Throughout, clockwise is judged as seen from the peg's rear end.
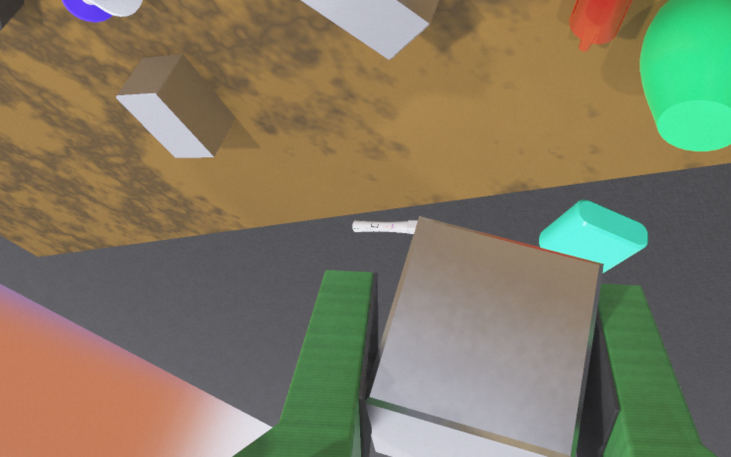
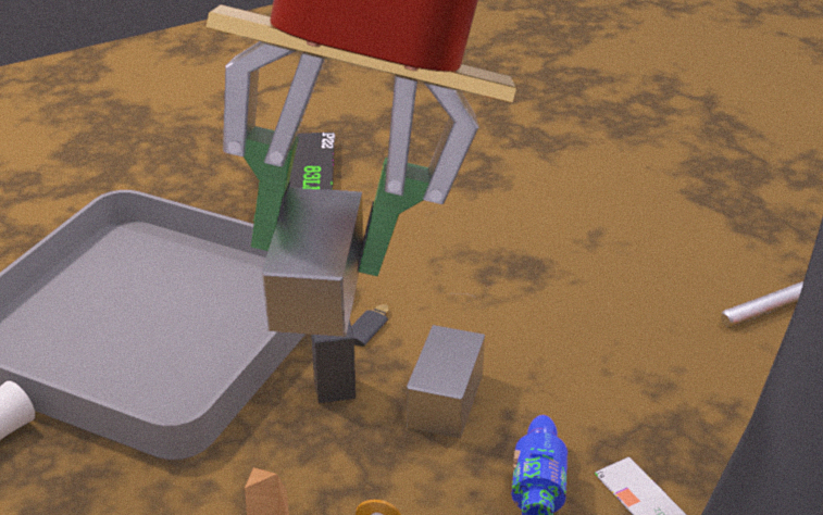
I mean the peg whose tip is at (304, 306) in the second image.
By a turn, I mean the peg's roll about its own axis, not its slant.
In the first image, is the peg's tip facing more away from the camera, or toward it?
Away
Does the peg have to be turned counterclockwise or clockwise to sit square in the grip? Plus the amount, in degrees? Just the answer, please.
13° counterclockwise
